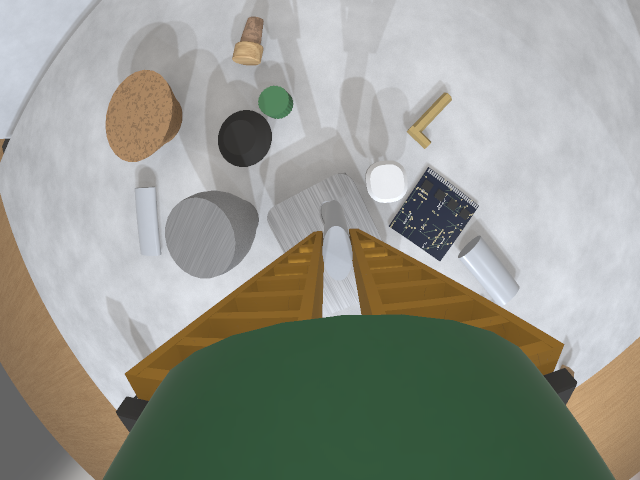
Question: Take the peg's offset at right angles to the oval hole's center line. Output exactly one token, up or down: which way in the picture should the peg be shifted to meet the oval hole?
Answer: down
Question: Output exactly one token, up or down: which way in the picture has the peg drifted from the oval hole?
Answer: up
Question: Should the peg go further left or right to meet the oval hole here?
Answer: left
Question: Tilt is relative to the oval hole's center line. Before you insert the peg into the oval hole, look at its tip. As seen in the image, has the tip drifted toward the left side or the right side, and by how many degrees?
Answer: The left side, 6 degrees
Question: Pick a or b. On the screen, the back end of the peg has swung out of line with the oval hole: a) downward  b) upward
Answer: a
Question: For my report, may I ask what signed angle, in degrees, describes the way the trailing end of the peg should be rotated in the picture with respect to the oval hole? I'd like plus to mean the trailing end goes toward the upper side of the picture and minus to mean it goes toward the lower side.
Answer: +3°
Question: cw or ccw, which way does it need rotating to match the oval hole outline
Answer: ccw
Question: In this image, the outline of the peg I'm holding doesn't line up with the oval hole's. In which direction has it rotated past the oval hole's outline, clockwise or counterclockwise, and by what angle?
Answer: Clockwise, 23°.
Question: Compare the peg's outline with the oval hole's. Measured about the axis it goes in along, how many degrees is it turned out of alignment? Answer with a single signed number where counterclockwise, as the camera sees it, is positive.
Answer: -23 degrees
